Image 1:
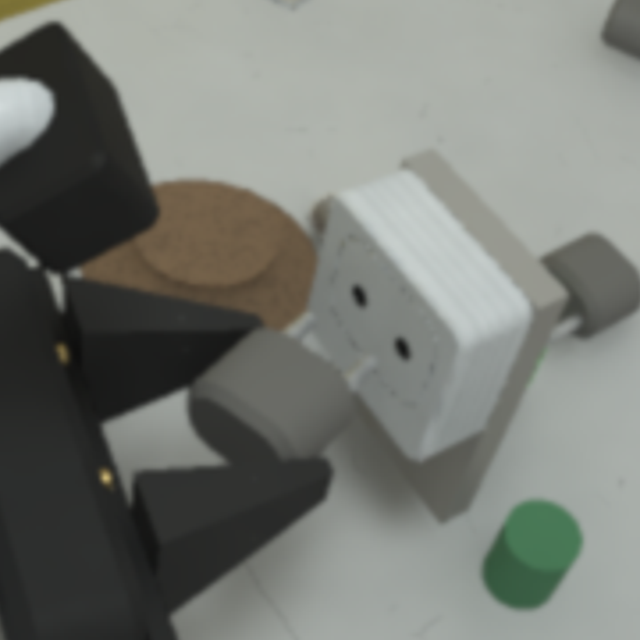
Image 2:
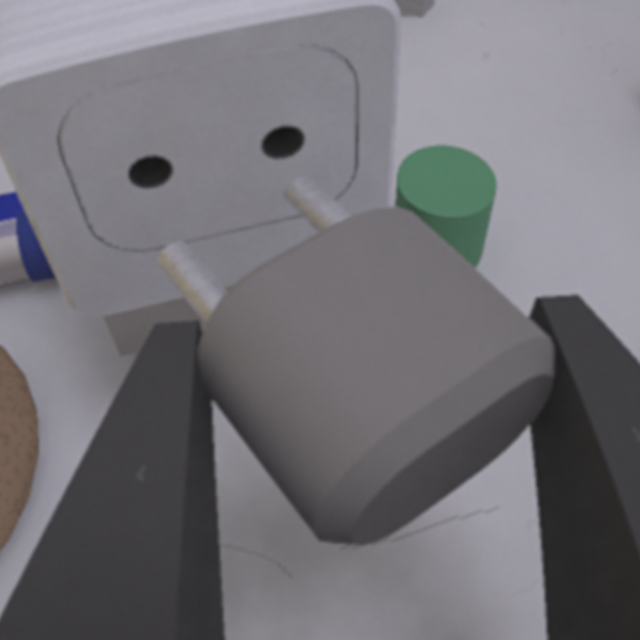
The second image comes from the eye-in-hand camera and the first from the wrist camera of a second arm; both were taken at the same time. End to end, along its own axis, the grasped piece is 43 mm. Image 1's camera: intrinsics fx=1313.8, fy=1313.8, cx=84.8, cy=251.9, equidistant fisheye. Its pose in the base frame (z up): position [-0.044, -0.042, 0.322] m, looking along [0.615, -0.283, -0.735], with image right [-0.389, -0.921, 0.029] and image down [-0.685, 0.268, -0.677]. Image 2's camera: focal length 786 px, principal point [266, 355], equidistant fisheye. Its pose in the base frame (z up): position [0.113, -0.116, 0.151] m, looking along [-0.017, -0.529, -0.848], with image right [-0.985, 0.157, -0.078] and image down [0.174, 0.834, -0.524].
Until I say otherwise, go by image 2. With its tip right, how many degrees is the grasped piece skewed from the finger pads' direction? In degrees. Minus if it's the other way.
-32

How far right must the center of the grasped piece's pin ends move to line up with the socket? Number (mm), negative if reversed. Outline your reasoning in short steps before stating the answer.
Tip at [234, 218], socket at [217, 156]
Gap along the axis ≈ 12.4 mm
Pushed straight in, it lands at [217, 155]
Its miss has a component of 0.4 px right
Scale that way ≈ 7.18 px/mm
Offset = 0.4 / 7.18 = 0.1 mm
Answer: -0.1

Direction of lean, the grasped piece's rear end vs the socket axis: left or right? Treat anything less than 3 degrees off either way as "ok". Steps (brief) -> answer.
Tip at [234, 218]
30 mm back along its center line: [379, 375]
If it were straight, that would be at [290, 419]
The difference has a component of 98.2 px right
At about 9.21 px/mm, that's 98.2 / 9.21 = 10.7 mm
Its rear end leans asin(10.7 / 30) = 21° that way, so its tip points left
Answer: Right

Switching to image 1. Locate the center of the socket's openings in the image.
[380, 322]

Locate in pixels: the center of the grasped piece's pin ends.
[341, 339]

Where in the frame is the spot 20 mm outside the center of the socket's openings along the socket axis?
[315, 350]

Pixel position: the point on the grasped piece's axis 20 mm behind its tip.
[293, 384]

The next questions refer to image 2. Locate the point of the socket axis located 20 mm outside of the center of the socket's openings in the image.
[246, 264]

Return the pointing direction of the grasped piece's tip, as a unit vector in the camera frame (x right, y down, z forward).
[-0.55, -0.66, 0.51]

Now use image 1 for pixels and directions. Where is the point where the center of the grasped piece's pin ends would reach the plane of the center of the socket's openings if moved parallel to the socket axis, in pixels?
[381, 321]
